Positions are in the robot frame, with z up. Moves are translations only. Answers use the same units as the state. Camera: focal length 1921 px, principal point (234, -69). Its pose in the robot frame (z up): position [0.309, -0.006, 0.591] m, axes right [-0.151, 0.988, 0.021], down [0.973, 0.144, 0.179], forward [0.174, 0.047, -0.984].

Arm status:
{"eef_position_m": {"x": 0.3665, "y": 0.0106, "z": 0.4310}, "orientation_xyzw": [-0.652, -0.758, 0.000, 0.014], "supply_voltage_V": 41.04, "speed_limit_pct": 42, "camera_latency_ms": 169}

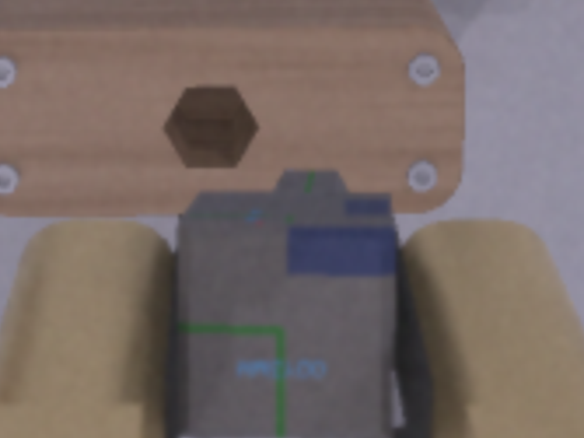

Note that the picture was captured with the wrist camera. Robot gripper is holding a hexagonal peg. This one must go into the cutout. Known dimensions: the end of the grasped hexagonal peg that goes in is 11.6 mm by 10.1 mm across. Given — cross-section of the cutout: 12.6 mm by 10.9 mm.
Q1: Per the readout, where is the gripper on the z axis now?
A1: 0.4310
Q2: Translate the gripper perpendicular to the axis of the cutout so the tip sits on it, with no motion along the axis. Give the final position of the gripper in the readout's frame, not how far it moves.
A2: {"x": 0.3674, "y": -0.0003, "z": 0.4310}
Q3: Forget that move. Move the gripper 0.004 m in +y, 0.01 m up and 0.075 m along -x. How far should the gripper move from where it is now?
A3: {"x": -0.0750, "y": 0.0040, "z": 0.0100}
